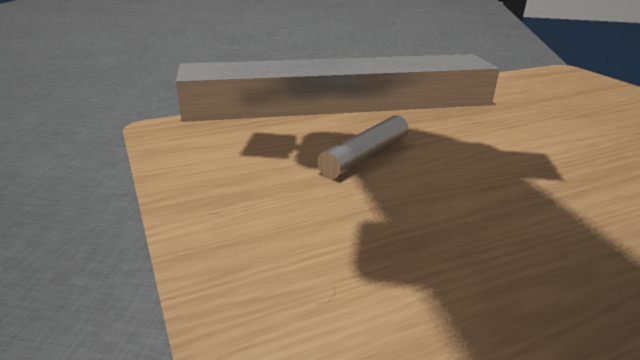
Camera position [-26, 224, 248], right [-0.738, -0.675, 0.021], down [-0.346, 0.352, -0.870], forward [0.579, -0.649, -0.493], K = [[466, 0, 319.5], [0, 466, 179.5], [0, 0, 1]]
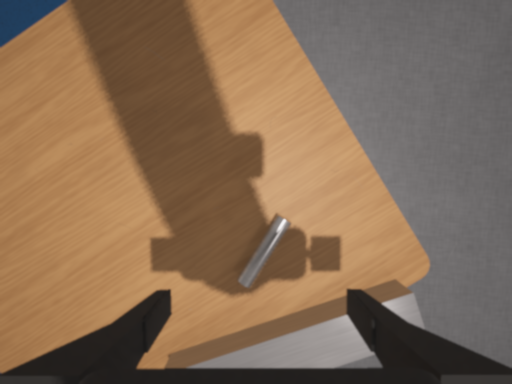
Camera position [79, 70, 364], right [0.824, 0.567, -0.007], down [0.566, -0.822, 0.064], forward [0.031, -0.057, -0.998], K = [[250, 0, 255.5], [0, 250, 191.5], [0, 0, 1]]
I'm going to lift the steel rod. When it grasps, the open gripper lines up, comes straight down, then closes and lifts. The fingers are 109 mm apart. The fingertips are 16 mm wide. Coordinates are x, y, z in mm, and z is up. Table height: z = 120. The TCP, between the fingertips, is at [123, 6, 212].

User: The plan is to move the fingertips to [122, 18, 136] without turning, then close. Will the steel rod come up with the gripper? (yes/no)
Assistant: no

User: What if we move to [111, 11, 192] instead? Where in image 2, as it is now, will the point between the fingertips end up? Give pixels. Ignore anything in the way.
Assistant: [248, 270]

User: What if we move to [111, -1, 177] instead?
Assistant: [240, 277]
